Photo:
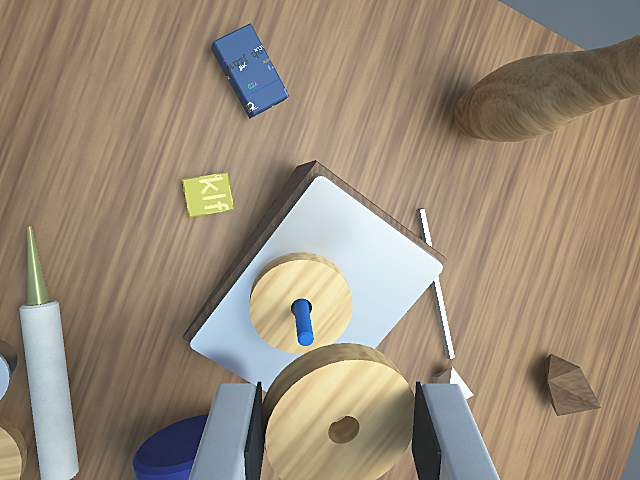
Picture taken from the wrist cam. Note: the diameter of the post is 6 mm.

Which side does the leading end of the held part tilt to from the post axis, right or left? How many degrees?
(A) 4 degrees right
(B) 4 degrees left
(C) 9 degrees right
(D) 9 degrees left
D

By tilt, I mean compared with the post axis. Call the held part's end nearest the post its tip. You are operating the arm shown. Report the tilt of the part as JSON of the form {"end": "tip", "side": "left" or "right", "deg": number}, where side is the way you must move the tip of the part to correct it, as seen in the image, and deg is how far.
{"end": "tip", "side": "right", "deg": 9}

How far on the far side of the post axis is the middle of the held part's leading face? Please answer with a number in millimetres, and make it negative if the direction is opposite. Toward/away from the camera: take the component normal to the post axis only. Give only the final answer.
-2

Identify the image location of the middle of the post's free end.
(305, 340)

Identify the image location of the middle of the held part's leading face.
(334, 409)

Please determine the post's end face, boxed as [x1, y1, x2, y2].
[299, 334, 312, 345]

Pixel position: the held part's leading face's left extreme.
(261, 430)

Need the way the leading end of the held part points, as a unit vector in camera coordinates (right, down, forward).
[-0.25, -0.31, 0.92]

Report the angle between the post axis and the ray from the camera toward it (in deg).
30 degrees

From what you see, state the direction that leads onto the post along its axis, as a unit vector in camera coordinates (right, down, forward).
[-0.10, -0.32, 0.94]

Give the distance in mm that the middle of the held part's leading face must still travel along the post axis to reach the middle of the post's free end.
45 mm

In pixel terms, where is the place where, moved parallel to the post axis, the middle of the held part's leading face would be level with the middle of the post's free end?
(319, 332)

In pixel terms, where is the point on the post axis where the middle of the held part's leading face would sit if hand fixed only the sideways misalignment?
(316, 418)

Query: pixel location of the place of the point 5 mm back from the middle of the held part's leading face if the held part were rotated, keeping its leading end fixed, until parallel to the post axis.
(336, 420)
